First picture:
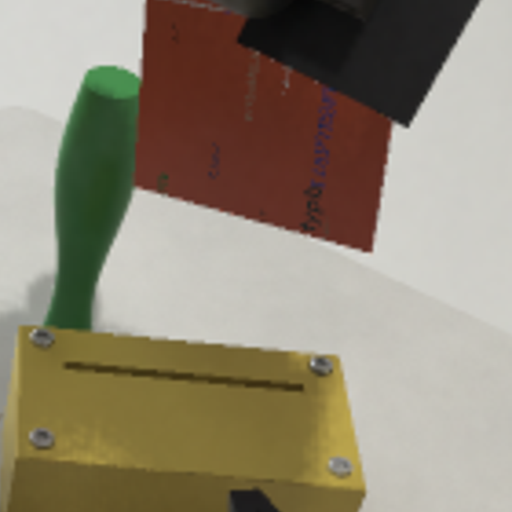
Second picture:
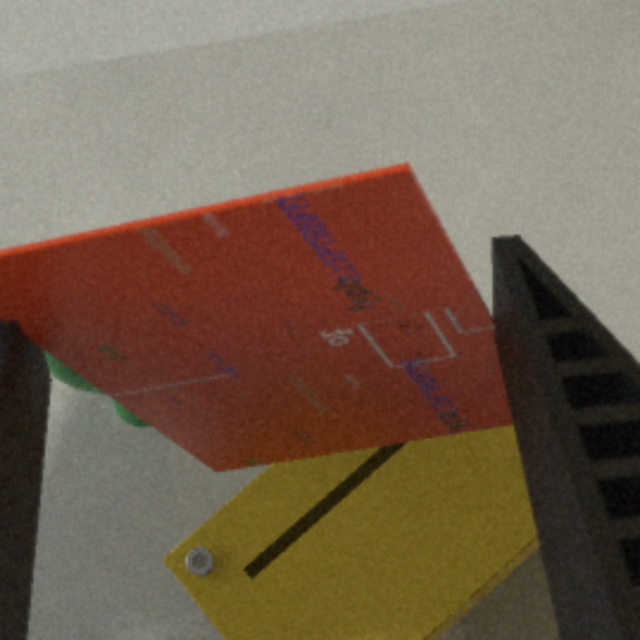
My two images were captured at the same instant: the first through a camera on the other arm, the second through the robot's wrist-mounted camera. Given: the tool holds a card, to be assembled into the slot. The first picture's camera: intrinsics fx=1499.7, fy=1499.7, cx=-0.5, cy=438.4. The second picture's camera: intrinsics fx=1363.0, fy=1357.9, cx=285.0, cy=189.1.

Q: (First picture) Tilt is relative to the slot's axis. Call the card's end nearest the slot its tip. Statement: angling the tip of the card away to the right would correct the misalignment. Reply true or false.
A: false

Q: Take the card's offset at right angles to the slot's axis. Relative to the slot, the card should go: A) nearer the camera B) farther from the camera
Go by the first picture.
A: B

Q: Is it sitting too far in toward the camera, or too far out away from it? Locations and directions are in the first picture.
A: Too far in toward the camera

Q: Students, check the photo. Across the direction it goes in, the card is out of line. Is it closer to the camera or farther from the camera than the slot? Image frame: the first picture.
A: Closer

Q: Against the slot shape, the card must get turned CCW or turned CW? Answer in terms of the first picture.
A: CCW

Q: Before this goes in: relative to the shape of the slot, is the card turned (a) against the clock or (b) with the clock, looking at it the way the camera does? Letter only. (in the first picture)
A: b

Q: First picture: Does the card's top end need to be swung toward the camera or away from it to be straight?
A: The top end needs to be swung toward the camera.

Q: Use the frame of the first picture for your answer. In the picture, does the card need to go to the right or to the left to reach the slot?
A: It needs to go to the left.

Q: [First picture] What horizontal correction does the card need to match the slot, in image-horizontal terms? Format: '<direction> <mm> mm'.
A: left 4.0 mm
